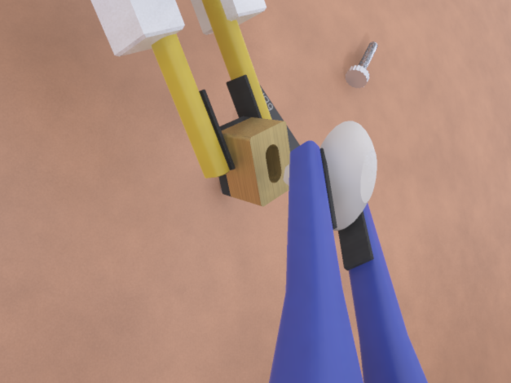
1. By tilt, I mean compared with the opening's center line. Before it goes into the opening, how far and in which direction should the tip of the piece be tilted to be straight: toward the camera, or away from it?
11° toward the camera
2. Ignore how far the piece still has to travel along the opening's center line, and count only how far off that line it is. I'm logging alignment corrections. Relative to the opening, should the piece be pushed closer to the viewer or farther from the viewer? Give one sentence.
It should be pushed farther from the viewer.
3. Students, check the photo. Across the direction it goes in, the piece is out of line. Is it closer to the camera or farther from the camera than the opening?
Closer
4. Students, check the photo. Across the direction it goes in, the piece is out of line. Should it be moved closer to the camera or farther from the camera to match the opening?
Farther
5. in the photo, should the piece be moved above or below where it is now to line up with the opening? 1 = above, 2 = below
1
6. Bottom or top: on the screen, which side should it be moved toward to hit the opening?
top
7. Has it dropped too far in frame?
Yes
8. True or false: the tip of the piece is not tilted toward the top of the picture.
True
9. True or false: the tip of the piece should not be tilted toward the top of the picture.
False
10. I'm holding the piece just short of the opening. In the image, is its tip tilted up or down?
Down
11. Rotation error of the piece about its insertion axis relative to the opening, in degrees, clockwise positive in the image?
+34
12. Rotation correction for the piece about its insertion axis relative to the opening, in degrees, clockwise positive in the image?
-34
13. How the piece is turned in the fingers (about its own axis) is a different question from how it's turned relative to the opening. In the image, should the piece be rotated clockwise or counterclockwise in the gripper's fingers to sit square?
clockwise
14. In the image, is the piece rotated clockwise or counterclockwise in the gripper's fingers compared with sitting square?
counterclockwise
